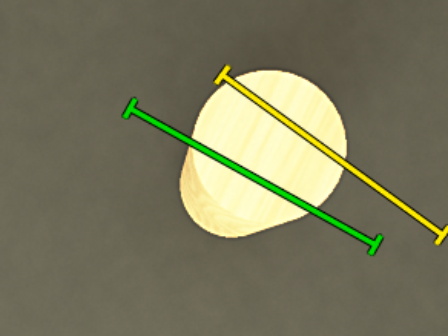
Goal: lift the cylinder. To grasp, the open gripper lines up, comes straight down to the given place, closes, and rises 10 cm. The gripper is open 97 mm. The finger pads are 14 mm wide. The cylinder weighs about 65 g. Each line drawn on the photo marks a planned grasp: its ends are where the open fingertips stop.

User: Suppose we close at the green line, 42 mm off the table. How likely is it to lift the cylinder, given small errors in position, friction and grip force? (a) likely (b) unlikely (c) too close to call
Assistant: a
